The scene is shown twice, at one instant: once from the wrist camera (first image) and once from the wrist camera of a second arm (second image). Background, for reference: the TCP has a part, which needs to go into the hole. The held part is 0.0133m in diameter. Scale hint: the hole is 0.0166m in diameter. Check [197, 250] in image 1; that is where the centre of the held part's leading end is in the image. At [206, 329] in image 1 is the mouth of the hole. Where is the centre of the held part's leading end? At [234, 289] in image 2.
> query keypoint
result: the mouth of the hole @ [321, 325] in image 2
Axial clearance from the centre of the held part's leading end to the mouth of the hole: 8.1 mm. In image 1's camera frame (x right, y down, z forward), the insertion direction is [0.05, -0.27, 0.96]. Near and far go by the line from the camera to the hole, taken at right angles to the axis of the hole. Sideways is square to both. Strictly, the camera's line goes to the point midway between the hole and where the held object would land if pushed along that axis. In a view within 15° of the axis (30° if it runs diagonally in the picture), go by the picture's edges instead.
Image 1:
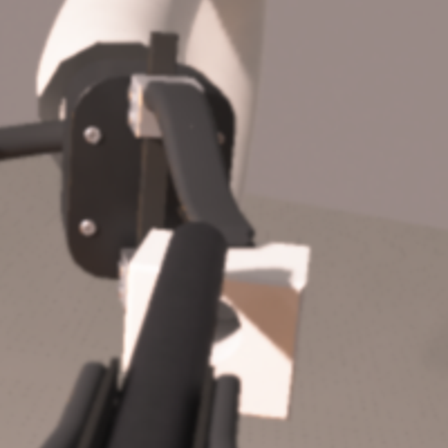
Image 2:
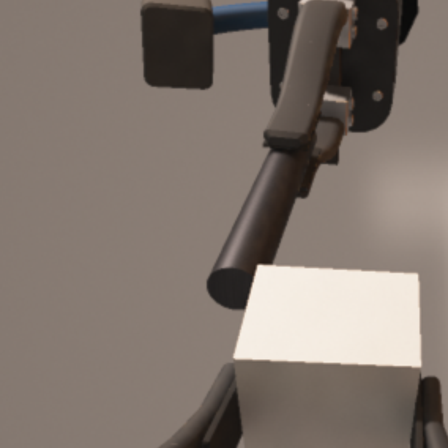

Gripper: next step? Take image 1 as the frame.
Swing the part's rear end 5 deg left, pivoting on its tip. Move the part 8.7 mm right and 20.3 mm away from the camera. Then slide it straight in.
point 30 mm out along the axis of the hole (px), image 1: [185, 389]
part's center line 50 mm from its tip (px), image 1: [170, 363]
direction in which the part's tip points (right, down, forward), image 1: [-0.01, -0.33, 0.95]
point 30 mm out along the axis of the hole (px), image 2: [332, 245]
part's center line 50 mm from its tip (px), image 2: [277, 185]
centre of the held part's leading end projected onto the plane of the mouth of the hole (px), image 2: [226, 313]
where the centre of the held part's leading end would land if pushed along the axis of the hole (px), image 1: [202, 238]
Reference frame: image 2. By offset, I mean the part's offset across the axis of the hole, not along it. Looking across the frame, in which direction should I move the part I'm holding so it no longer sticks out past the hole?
To the right.
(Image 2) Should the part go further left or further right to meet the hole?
right
